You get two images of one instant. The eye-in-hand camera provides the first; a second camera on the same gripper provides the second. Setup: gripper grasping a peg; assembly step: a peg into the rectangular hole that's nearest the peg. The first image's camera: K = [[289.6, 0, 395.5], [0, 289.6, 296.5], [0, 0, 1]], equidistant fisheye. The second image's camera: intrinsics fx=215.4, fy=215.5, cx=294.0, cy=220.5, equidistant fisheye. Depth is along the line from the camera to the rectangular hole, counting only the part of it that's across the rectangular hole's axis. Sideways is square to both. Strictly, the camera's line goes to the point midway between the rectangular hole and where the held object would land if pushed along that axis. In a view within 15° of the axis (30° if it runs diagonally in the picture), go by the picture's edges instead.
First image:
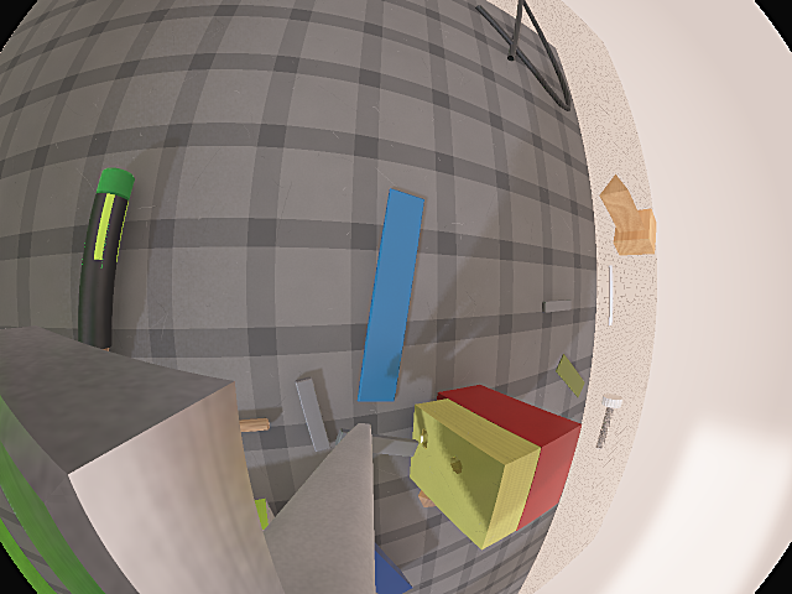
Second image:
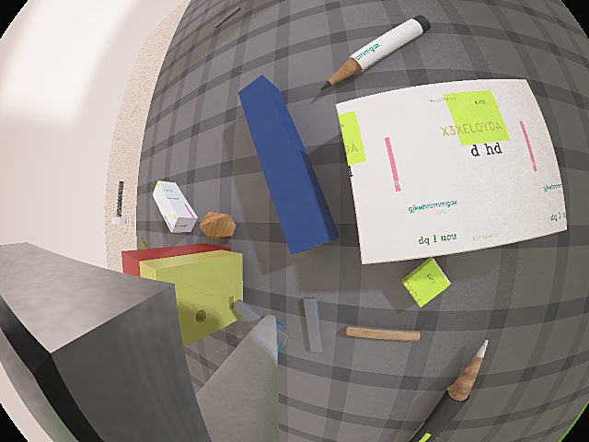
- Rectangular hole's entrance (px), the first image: (424, 438)
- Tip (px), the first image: (414, 448)
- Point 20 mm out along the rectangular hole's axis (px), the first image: (383, 447)
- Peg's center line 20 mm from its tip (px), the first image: (375, 443)
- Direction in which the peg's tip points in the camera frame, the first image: [0.84, 0.35, 0.42]
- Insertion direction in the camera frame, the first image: [0.90, 0.03, 0.43]
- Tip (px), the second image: (236, 304)
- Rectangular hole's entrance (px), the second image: (231, 303)
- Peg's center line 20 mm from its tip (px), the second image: (262, 323)
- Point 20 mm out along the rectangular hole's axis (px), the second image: (258, 312)
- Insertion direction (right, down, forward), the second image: [-0.89, -0.05, 0.45]
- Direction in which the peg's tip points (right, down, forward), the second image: [-0.83, -0.37, 0.43]
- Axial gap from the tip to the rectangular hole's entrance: 6.2 mm
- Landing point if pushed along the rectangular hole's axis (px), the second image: (228, 301)
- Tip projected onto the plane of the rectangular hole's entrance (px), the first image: (427, 445)
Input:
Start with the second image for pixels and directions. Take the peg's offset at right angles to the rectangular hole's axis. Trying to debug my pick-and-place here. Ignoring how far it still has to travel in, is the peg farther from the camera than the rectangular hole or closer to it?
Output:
Closer
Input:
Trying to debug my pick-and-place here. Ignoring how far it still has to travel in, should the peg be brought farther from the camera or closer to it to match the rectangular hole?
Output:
Farther
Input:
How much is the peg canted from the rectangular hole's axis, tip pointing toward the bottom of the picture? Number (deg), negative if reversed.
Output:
-17
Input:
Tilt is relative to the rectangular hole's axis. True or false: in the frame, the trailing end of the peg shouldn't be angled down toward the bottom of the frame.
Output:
True
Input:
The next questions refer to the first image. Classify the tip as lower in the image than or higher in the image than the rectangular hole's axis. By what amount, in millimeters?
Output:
3.2 mm lower
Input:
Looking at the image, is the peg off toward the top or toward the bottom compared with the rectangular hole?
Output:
It's off toward the bottom of the image.
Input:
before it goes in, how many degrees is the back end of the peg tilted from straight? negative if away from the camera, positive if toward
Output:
+12°
